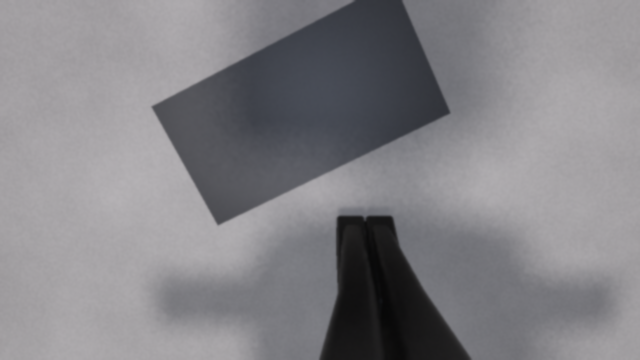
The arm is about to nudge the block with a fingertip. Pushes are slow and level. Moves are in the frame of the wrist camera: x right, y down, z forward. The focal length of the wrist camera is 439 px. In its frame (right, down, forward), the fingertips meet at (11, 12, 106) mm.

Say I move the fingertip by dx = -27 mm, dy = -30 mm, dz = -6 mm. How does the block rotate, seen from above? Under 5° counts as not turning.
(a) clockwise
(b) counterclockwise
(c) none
a
